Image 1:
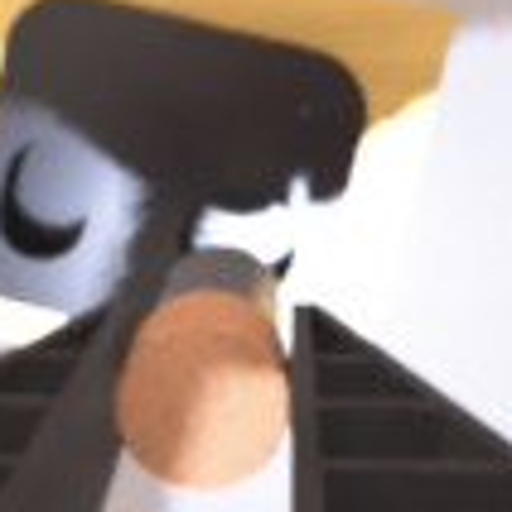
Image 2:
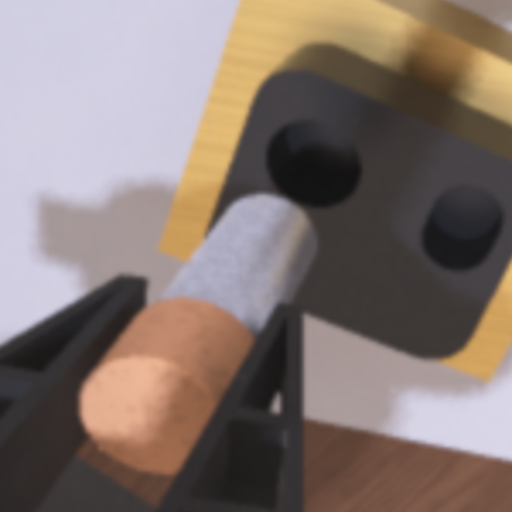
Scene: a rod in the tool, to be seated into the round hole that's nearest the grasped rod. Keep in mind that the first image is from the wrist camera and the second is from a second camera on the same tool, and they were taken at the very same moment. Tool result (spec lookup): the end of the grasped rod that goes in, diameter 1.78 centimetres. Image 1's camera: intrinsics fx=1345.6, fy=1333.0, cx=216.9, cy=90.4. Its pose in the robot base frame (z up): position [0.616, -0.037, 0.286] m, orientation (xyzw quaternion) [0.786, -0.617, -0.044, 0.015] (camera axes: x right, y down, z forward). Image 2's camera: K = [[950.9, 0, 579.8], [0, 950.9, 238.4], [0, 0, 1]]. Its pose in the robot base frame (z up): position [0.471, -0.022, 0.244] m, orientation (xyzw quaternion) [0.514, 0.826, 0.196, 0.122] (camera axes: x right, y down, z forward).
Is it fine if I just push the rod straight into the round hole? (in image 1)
Yes. It's lined up and straight, so guide it straight in.
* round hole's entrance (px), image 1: [238, 247]
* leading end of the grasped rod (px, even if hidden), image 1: [223, 297]
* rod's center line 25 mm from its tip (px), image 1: [215, 338]
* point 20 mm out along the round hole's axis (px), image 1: [234, 271]
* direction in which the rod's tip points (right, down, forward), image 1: [0.05, -0.07, 1.00]
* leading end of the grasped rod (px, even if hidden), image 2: [272, 233]
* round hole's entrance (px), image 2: [313, 165]
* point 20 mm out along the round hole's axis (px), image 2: [288, 202]
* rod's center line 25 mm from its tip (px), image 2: [227, 302]
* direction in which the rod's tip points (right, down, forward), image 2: [0.00, -0.46, 0.89]
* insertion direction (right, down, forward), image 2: [0.00, -0.45, 0.89]
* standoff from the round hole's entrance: 35.3 mm
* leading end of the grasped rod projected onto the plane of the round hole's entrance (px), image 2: [318, 162]
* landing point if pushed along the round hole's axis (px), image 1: [232, 252]

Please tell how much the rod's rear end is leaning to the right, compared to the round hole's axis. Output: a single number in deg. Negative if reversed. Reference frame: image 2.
0
